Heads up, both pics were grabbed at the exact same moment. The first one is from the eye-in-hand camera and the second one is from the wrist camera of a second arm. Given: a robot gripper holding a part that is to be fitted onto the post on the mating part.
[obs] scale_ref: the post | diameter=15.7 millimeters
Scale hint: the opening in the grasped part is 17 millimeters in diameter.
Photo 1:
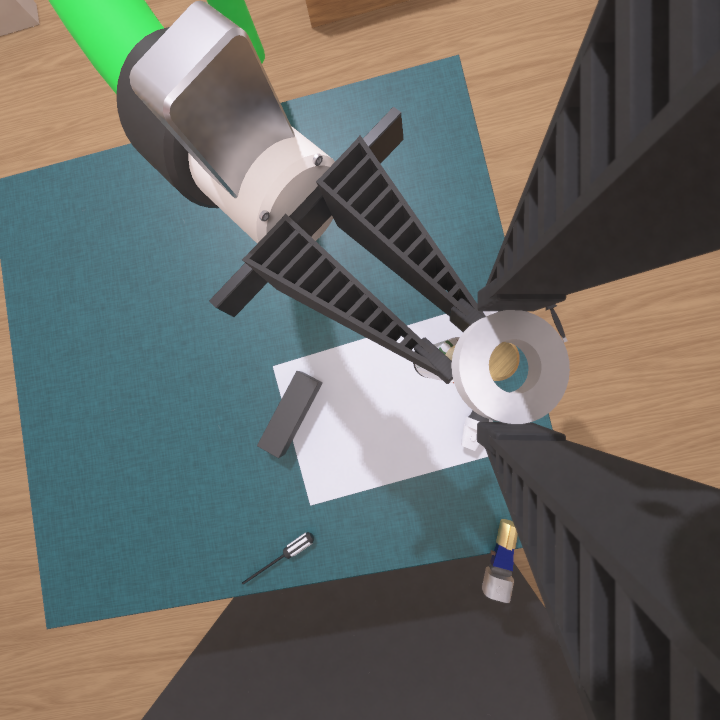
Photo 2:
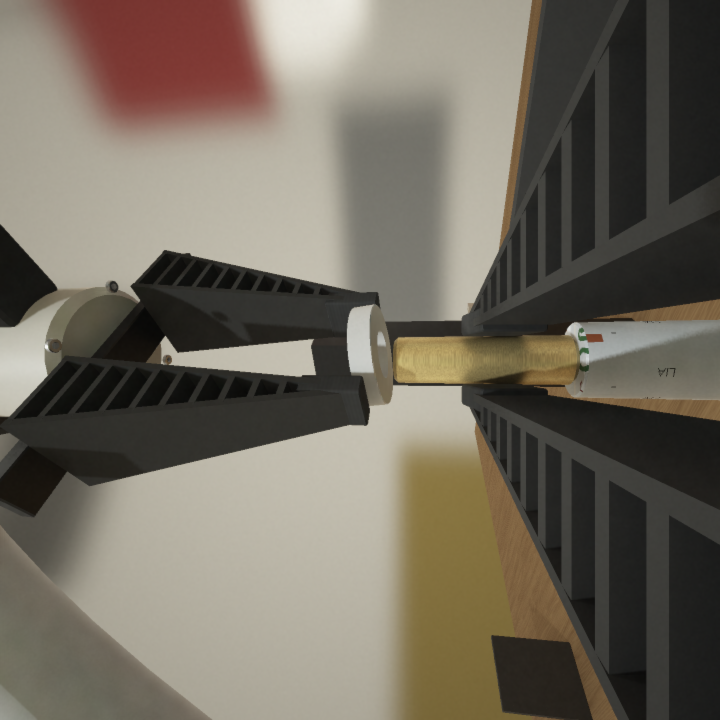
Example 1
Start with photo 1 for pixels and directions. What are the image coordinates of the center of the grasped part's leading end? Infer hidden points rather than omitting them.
(503, 367)
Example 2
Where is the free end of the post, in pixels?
(498, 358)
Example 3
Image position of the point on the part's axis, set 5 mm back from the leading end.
(511, 366)
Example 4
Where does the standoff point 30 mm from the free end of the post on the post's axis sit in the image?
(536, 356)
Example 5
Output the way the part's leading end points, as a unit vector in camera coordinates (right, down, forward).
[-0.08, 0.07, 0.99]
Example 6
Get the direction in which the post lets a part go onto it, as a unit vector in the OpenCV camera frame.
[0.03, 0.01, 1.00]
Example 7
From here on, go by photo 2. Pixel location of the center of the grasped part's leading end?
(383, 354)
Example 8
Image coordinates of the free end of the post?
(395, 360)
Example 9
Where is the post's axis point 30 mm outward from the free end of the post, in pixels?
(312, 360)
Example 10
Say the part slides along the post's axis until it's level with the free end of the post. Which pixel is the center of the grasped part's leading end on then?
(395, 354)
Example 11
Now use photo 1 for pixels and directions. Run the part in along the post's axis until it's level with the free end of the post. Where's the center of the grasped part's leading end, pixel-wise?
(499, 367)
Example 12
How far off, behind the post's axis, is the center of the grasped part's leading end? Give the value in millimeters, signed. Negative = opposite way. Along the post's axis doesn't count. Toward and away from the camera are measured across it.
0.3
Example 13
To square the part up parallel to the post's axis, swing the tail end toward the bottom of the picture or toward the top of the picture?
Down
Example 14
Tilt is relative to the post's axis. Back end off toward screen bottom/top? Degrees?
Toward screen top, 3°
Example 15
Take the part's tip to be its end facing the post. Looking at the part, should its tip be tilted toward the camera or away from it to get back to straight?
away
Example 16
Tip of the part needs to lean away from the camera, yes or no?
Yes
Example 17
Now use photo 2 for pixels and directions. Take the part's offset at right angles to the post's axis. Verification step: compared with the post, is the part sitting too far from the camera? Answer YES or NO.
YES
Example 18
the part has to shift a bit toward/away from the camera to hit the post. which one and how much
toward, 2.4 mm
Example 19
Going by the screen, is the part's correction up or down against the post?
The correction is down on the screen.
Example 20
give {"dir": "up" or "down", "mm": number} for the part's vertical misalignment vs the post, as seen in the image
{"dir": "up", "mm": 2.0}
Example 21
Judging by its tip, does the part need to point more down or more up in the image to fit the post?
down
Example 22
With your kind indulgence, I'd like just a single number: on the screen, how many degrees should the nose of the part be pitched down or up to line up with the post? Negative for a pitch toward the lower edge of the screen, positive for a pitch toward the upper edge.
-7°
